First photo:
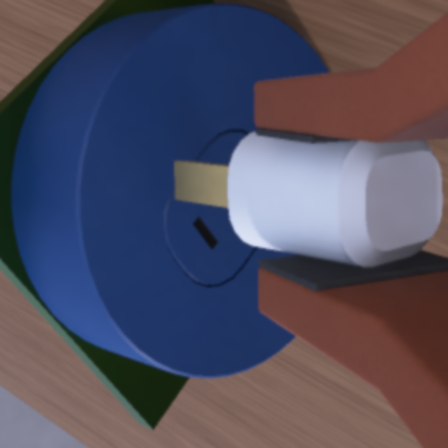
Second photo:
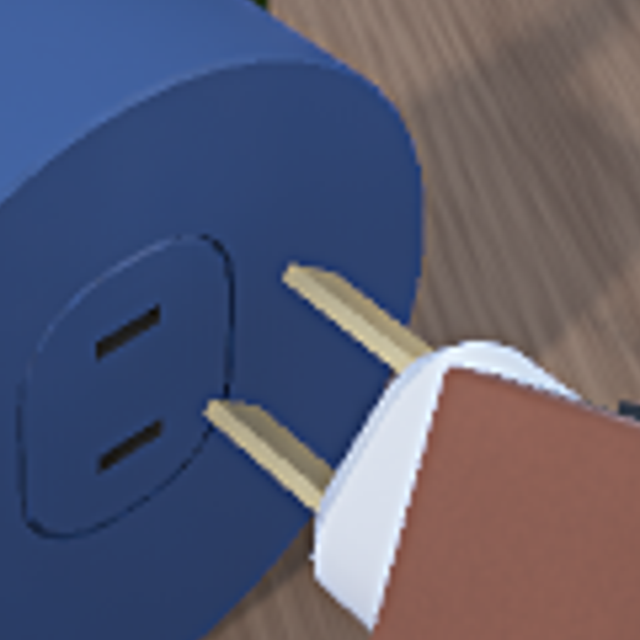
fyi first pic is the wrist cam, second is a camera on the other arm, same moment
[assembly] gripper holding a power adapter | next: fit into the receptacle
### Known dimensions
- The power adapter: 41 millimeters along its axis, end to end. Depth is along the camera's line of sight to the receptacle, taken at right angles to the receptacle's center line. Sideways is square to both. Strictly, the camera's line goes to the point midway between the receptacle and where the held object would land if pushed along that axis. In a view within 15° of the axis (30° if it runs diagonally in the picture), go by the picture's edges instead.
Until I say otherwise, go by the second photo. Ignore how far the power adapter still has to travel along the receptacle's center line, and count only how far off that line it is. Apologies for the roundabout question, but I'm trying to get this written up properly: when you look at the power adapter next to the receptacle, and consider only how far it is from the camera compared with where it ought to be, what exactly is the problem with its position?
It's too far from the camera

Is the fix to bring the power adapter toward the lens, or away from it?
Toward the lens, 4.0 mm.

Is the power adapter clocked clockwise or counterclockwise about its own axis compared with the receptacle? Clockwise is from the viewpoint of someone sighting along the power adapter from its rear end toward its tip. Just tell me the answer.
clockwise

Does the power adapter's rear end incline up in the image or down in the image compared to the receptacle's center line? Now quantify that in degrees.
down, 1 deg

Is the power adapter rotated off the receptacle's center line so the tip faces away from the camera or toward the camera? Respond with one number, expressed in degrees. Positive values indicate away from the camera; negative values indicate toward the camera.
1
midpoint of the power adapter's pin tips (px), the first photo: [205, 175]
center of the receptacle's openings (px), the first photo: [225, 206]
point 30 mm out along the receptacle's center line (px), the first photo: [353, 222]
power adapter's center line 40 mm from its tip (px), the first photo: [397, 198]
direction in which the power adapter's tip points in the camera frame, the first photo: [-0.69, 0.02, 0.72]
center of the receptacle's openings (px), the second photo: [129, 390]
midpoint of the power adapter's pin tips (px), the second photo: [267, 341]
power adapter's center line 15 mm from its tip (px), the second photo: [397, 448]
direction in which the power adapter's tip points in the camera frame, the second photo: [-0.61, -0.45, 0.66]
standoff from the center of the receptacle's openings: 4.8 mm
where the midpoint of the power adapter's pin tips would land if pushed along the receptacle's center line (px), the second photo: [227, 309]
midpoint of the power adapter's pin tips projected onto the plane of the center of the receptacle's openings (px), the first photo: [188, 173]

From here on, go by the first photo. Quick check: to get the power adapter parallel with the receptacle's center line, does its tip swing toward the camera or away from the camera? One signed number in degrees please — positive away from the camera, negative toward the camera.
1
